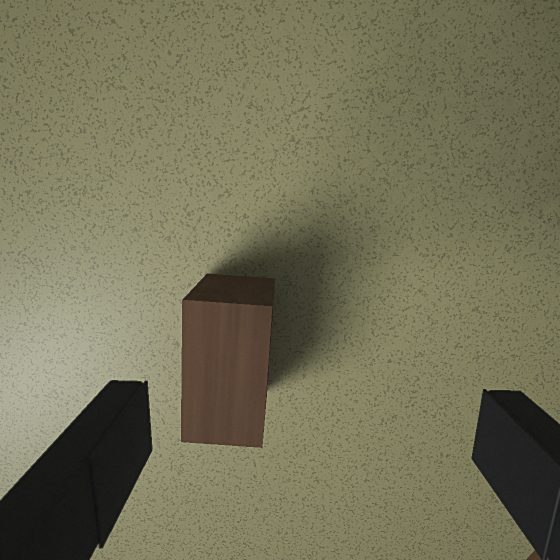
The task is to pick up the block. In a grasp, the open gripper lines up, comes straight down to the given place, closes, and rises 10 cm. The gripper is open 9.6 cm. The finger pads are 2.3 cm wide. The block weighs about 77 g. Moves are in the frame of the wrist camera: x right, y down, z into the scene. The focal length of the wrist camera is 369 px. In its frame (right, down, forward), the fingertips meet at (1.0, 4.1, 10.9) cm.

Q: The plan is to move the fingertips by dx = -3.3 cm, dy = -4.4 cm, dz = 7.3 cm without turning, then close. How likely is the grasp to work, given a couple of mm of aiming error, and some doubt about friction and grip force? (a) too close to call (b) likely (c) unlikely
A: b
